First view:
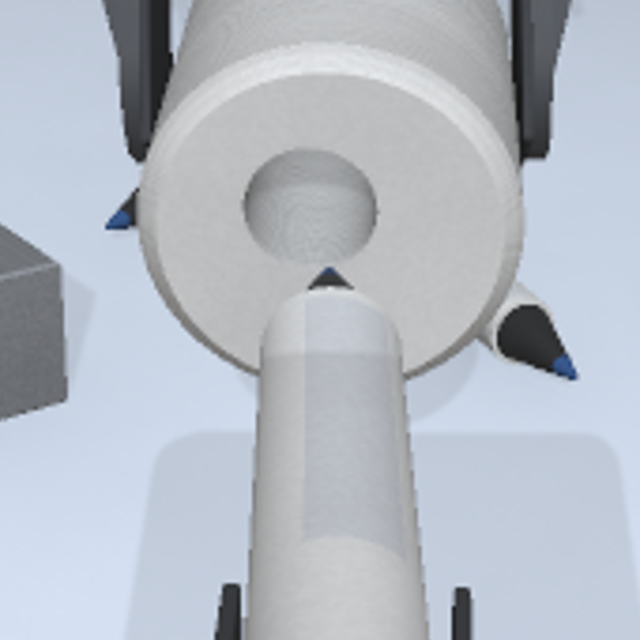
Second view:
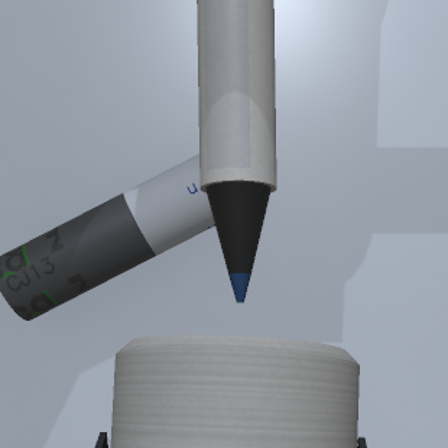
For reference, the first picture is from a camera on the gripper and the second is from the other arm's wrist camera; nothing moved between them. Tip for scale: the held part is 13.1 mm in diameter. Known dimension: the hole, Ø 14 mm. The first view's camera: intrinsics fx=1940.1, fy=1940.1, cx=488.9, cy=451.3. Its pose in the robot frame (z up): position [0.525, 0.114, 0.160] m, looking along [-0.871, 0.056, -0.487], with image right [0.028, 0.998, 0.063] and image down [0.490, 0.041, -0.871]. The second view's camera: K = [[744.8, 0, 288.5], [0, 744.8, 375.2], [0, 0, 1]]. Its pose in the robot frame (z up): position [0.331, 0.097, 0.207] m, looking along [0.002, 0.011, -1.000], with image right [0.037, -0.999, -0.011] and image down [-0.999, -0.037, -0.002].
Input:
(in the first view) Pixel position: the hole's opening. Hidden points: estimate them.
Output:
(310, 210)
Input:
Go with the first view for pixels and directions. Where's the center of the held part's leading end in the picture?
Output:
(329, 272)
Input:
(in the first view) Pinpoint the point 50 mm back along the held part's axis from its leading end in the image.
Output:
(334, 512)
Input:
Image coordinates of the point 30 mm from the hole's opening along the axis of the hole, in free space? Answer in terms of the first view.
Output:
(293, 354)
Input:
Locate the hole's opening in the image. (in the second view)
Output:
(251, 347)
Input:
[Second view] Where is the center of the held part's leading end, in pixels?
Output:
(240, 302)
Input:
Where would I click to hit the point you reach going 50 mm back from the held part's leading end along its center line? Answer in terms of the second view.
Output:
(235, 7)
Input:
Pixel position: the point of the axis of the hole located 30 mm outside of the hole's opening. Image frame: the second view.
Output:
(258, 171)
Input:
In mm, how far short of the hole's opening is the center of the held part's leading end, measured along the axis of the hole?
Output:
8.0 mm
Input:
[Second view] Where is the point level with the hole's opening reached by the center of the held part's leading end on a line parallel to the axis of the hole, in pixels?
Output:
(238, 348)
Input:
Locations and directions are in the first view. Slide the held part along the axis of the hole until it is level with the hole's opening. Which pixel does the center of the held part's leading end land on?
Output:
(332, 237)
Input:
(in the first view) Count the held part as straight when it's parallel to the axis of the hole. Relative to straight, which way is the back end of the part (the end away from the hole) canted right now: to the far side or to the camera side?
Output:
Camera side
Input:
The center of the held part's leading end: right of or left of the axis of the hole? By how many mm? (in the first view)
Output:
right, 2.6 mm
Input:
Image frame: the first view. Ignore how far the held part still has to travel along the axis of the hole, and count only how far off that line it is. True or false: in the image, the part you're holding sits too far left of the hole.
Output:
False
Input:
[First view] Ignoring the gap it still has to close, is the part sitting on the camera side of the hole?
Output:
No
